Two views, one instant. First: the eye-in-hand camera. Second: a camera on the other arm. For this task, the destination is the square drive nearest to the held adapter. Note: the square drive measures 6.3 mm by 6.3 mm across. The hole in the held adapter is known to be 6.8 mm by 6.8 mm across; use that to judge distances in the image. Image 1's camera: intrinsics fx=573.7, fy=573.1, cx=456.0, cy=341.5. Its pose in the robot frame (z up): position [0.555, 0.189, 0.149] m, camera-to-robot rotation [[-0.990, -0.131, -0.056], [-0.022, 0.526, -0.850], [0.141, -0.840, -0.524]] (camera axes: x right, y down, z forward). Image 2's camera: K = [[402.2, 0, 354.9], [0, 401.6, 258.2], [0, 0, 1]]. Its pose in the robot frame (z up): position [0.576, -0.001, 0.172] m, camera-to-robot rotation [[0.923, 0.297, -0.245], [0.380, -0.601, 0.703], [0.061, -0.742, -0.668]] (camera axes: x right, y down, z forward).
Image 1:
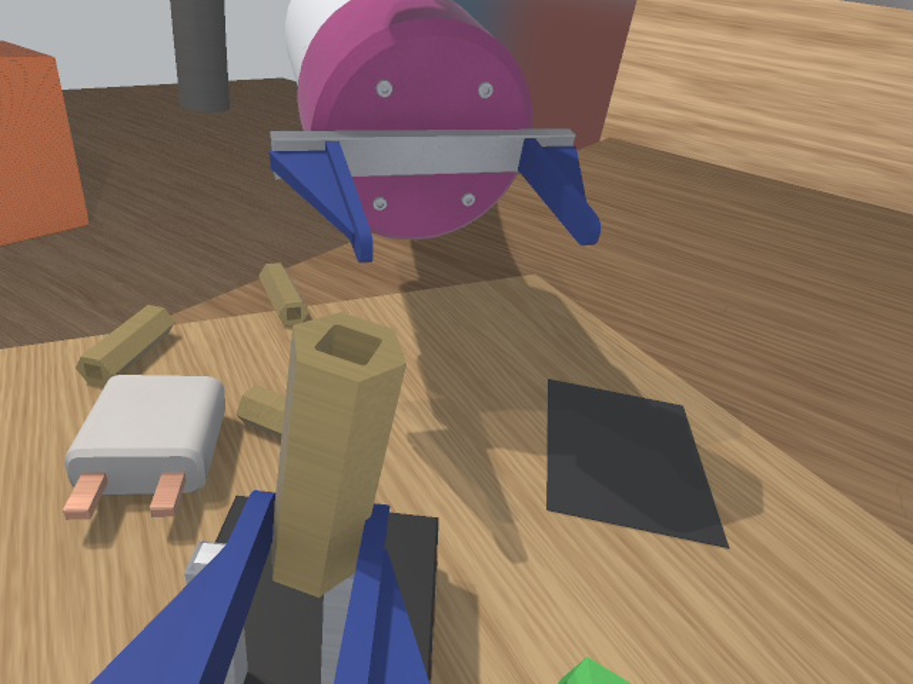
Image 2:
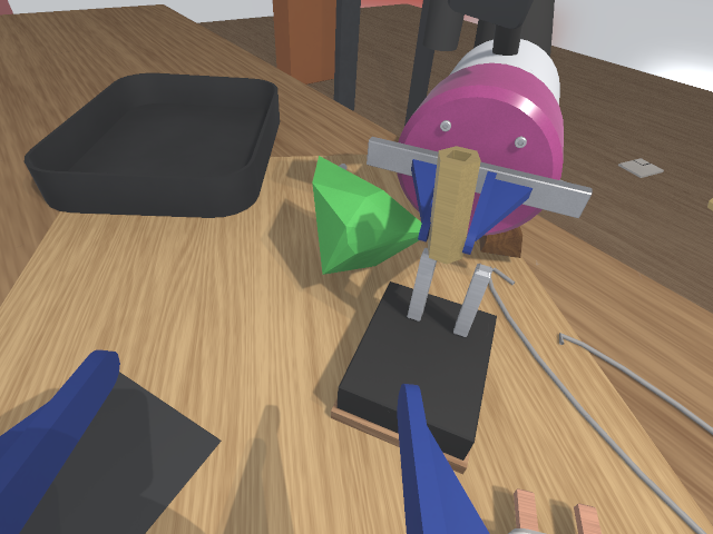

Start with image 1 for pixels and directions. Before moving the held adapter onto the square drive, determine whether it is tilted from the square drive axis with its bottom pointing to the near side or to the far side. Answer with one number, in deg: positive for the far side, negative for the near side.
1

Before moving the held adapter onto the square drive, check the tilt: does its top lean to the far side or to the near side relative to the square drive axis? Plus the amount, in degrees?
1° to the near side

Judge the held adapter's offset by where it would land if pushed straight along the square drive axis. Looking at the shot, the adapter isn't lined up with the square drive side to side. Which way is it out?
Left

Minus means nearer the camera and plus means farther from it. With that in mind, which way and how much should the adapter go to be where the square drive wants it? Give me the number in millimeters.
-1.0 mm

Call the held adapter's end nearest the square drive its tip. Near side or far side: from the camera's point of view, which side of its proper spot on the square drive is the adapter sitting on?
Far side

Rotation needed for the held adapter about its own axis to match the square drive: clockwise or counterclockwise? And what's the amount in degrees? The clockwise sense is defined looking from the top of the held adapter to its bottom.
12° counterclockwise
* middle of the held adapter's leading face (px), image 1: (314, 556)
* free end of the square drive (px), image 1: (346, 567)
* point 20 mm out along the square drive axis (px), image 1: (352, 481)
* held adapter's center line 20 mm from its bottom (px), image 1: (328, 469)
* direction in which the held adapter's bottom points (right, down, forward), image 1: [-0.23, 0.82, 0.52]
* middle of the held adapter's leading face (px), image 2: (444, 252)
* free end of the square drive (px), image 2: (430, 252)
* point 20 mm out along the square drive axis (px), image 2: (440, 212)
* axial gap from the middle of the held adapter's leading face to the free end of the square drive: 1.9 mm
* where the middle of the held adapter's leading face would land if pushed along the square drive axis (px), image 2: (443, 256)
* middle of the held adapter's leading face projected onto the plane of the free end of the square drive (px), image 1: (313, 563)

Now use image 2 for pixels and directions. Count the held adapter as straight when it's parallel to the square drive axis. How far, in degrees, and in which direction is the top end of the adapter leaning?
5° to the left
